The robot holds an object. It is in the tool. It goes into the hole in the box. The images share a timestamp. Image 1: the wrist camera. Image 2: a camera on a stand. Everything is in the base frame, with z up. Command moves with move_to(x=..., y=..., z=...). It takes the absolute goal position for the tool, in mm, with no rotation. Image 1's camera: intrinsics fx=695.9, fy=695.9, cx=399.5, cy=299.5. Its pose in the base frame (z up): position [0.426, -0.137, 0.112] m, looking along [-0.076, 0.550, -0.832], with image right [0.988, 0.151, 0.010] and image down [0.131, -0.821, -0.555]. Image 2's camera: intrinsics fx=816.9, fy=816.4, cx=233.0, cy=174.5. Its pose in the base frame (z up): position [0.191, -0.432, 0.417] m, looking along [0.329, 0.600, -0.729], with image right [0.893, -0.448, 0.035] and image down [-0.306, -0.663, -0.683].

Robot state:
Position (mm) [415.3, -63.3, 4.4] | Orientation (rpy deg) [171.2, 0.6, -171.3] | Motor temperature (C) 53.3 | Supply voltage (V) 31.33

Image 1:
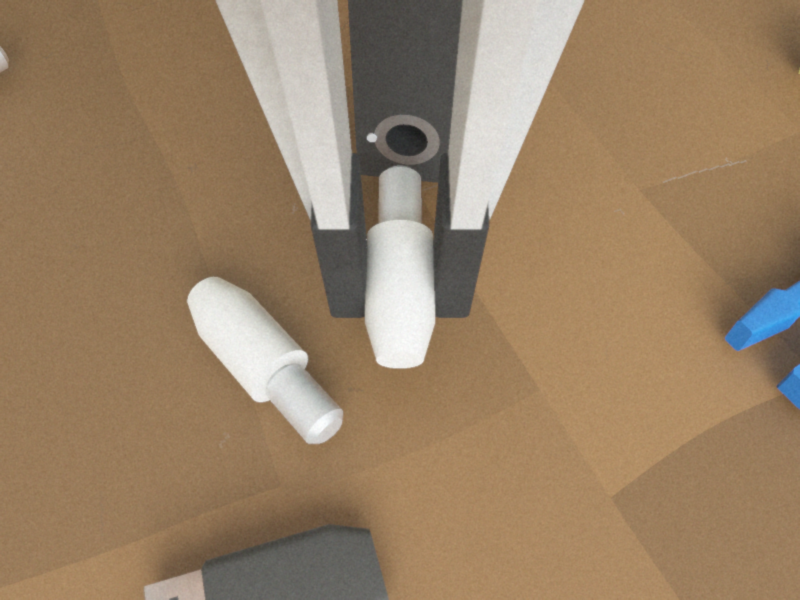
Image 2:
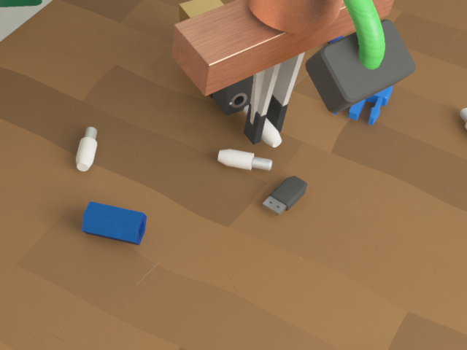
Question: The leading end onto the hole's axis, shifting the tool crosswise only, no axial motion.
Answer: move_to(x=415.2, y=-63.3, z=2.4)

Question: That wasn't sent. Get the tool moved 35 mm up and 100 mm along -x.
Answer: move_to(x=315.3, y=-63.3, z=39.4)
